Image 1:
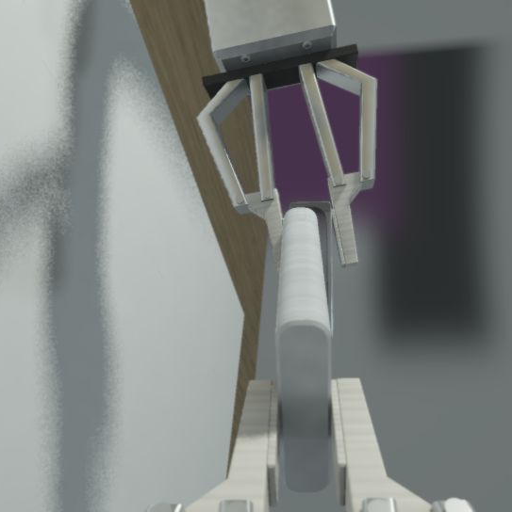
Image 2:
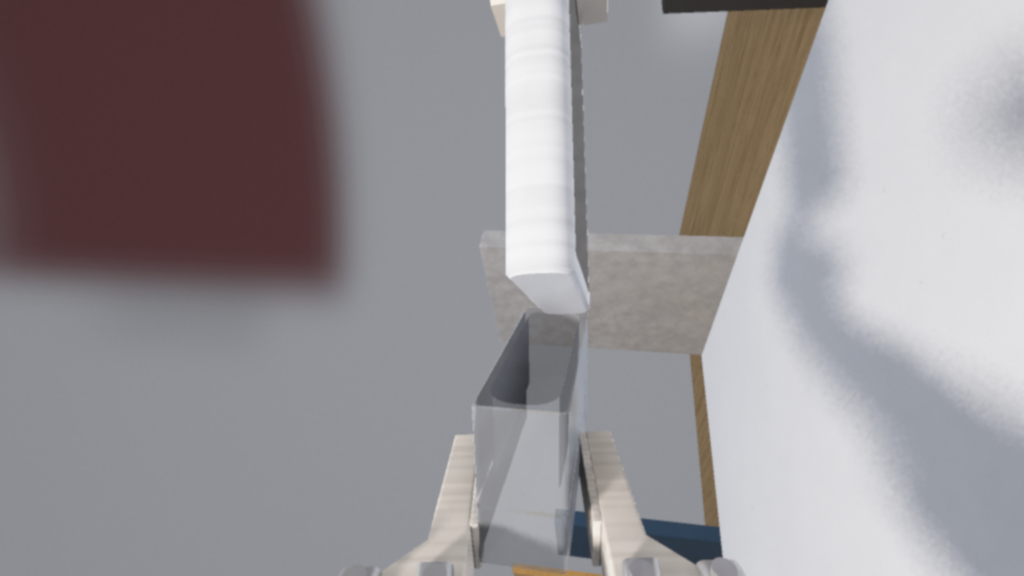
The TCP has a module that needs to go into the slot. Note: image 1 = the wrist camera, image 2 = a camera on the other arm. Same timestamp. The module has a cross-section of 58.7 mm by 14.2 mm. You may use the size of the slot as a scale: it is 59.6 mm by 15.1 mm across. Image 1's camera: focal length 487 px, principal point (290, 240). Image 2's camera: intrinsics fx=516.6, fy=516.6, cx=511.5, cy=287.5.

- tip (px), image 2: (555, 298)
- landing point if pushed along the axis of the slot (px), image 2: (555, 347)
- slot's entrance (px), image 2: (542, 347)
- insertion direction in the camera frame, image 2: [0.02, 0.96, 0.27]
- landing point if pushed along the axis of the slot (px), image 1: (303, 270)
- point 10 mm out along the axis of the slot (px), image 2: (541, 310)
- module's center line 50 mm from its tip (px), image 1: (303, 333)
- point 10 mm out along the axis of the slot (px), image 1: (309, 269)
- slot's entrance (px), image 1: (310, 269)

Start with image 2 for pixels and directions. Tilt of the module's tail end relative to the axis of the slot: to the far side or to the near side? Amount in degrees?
far side, 27°
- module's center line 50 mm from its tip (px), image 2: (551, 111)

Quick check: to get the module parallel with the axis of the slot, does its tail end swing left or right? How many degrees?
right, 1°

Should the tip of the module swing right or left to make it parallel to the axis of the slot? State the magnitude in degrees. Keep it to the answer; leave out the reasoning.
left, 1°
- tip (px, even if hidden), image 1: (301, 270)
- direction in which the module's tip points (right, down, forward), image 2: [0.00, 0.98, -0.19]

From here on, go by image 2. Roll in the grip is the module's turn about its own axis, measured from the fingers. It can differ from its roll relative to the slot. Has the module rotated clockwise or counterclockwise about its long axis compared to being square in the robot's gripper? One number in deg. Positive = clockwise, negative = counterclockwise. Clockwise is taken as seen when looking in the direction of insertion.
0
